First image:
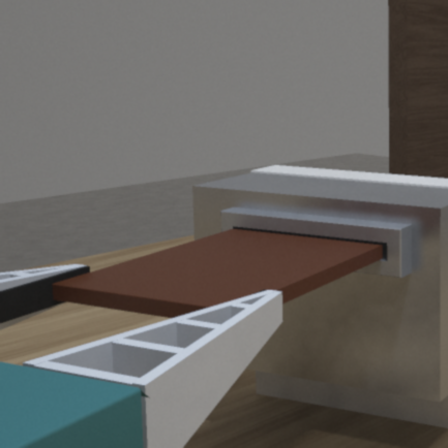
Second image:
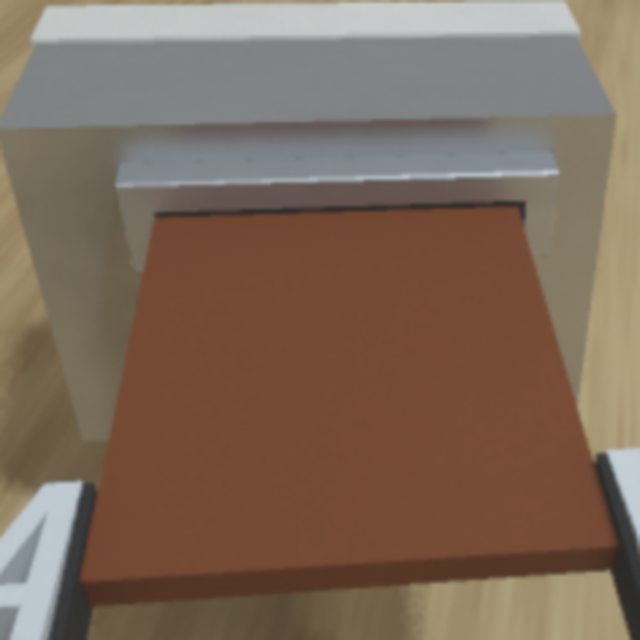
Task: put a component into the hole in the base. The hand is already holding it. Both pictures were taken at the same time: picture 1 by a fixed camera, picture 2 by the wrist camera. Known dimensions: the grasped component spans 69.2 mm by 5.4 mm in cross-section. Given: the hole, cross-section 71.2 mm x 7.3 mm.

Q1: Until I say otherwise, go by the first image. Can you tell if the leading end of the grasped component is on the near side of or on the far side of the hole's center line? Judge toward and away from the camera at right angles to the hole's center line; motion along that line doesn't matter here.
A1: far side
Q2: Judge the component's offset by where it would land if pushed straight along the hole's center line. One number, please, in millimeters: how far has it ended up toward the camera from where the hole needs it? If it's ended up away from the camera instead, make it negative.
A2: -1 mm
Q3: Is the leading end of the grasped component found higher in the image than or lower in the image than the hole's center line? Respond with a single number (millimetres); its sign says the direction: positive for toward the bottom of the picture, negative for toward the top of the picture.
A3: 0
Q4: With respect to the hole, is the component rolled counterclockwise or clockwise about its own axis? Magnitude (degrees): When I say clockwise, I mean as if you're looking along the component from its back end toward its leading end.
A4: 0°
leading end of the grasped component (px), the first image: [305, 243]
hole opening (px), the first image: [307, 243]
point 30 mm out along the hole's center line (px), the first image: [260, 260]
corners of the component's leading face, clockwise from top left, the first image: [232, 228], [382, 245], [382, 258], [232, 241]
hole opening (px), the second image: [344, 222]
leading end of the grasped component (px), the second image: [339, 224]
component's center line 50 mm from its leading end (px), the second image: [348, 388]
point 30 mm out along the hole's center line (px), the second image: [350, 312]
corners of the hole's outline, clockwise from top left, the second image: [153, 212], [526, 200], [524, 232], [159, 245]
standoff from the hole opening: 0 mm
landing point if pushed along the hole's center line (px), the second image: [339, 223]
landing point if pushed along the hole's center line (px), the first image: [305, 243]
